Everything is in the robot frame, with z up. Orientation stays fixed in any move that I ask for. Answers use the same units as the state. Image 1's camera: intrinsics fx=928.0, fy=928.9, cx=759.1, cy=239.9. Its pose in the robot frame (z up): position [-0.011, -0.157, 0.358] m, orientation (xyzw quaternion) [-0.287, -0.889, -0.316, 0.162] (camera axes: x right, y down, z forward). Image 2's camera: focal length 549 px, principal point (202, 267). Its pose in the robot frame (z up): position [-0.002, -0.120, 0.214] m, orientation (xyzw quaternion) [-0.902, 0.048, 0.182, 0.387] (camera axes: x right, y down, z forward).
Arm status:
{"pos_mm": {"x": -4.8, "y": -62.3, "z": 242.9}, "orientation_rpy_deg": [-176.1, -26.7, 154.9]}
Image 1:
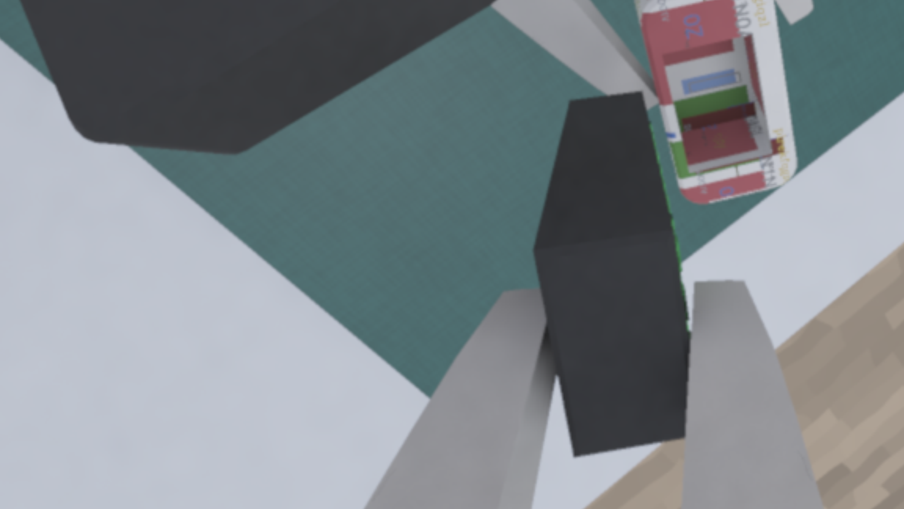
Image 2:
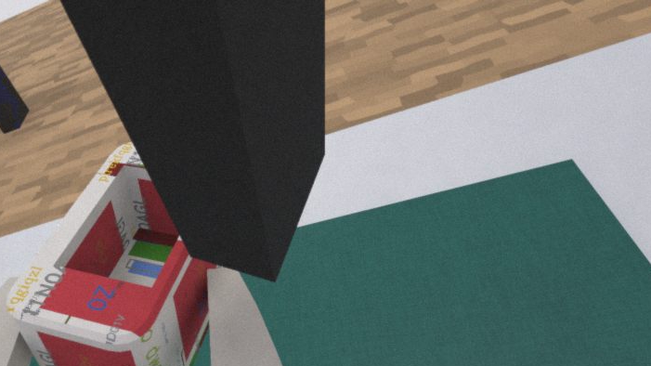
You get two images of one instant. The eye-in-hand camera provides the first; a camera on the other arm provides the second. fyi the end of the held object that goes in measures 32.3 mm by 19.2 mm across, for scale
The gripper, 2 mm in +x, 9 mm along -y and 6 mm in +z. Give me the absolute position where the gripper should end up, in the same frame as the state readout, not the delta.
{"x": -2.8, "y": -71.3, "z": 248.9}

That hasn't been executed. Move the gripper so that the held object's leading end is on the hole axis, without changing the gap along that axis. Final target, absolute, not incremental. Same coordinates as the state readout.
{"x": -33.4, "y": -55.2, "z": 252.0}
